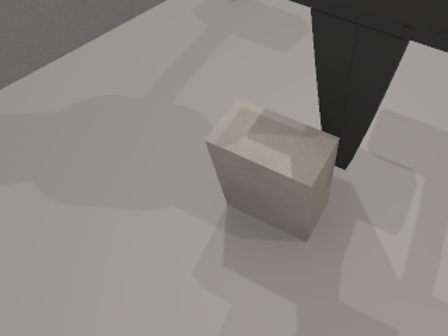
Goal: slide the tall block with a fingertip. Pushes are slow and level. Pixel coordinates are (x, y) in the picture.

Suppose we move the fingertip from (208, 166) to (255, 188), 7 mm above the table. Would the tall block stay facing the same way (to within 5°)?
Yes.
